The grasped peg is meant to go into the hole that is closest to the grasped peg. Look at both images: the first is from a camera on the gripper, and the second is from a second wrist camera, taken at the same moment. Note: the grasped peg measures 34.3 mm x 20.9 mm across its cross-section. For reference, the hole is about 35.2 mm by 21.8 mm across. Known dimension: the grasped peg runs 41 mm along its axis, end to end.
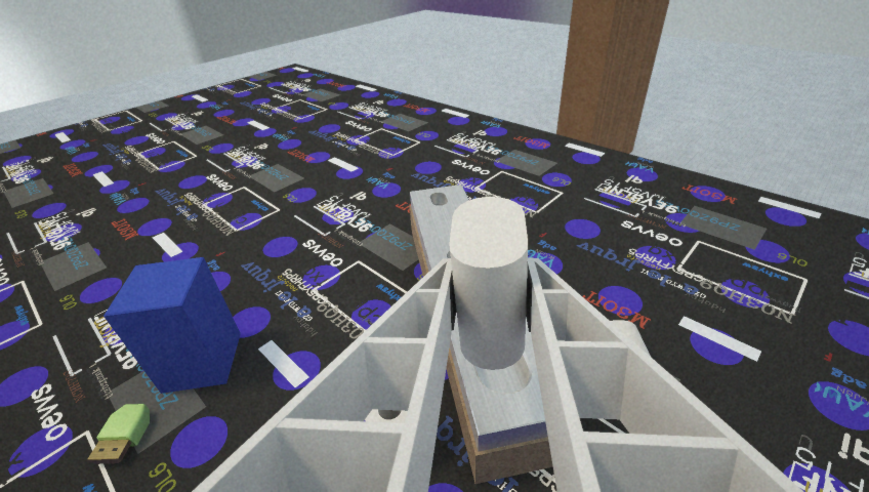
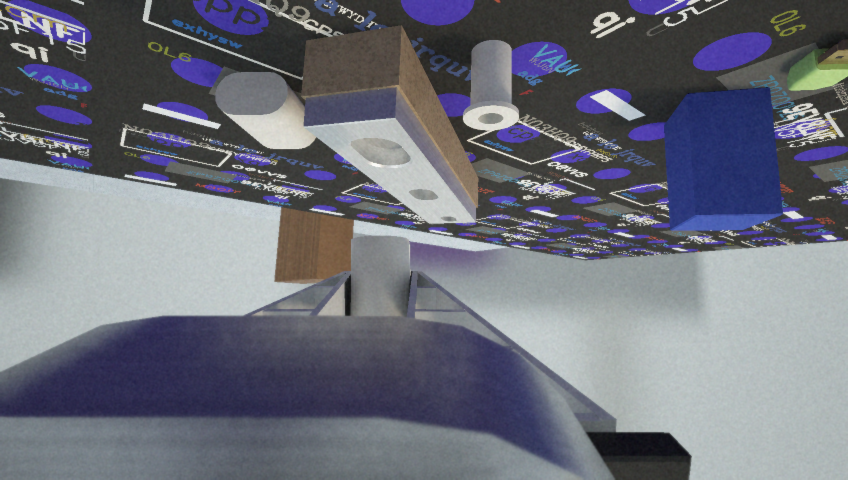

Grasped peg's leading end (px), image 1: [492, 327]
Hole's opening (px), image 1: [498, 356]
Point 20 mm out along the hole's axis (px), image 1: [500, 325]
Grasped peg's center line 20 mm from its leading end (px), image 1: [490, 283]
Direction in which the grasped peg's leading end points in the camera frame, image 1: [0.11, 0.80, 0.60]
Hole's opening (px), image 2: [381, 154]
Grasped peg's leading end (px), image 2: [381, 242]
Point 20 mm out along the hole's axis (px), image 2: [379, 197]
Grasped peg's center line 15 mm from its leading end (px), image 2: [382, 282]
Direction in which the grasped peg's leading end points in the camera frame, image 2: [-0.02, -0.99, 0.16]
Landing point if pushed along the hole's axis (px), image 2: [387, 134]
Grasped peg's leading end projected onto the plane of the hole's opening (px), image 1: [488, 401]

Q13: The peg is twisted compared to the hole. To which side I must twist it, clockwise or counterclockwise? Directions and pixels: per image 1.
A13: Counterclockwise

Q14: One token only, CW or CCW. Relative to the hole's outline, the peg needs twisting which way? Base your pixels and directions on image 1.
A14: CCW

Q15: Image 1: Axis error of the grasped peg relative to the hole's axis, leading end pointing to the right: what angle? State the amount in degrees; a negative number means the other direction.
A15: 3

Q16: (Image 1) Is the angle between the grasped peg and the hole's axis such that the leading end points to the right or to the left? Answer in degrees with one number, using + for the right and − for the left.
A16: 3

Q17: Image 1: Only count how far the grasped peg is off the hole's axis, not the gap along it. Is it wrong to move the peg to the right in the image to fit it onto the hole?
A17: No

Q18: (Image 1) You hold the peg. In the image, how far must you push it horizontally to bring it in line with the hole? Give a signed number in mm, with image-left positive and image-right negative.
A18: -3.1 mm

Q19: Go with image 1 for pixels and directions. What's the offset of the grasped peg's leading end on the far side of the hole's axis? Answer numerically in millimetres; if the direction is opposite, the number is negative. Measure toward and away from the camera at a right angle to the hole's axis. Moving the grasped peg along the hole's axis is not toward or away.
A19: -22.4

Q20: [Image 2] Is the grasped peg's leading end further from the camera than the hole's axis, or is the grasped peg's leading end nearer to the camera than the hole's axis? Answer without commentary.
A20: Nearer

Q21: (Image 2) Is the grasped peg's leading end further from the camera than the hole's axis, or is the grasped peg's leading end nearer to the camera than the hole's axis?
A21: Nearer

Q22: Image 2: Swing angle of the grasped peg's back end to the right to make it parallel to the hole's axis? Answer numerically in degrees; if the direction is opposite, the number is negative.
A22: -3

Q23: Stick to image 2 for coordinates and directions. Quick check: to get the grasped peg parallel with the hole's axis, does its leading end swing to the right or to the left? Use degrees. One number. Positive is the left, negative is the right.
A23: -3
